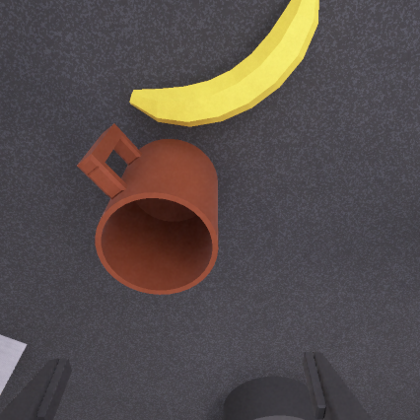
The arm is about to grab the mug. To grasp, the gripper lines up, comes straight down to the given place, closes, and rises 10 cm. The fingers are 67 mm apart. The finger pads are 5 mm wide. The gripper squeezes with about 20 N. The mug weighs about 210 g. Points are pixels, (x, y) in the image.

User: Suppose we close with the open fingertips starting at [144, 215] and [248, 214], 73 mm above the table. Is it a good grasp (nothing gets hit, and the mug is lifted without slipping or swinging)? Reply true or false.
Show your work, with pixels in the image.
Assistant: Way in: clear.
The fingers overlap it by 21 mm from their tips.
Width at the pads: 4 mm
Once gripped, the pads press on it head-on.
Weight: about 210 g
Center of mass: [160, 200], 38 mm horizontally from the middle of where it's gripped
The pads can hold that.
Answer: true
